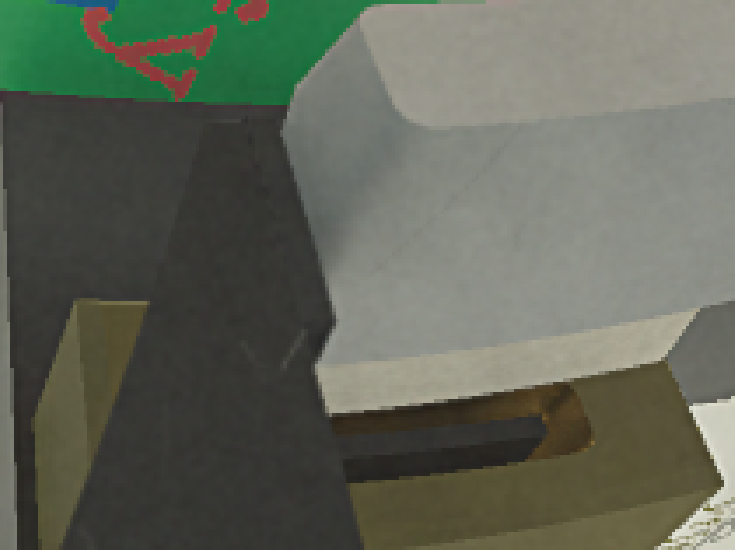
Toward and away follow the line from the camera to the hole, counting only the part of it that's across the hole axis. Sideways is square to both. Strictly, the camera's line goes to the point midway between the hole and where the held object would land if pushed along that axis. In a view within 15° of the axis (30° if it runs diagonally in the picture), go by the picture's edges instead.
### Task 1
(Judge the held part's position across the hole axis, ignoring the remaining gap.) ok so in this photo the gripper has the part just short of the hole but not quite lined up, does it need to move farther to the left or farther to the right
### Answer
farther to the left
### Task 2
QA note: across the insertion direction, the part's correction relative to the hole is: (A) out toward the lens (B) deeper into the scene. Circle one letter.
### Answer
A
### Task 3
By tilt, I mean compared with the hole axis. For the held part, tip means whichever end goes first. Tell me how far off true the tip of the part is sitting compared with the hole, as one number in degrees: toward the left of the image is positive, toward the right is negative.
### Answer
-3°
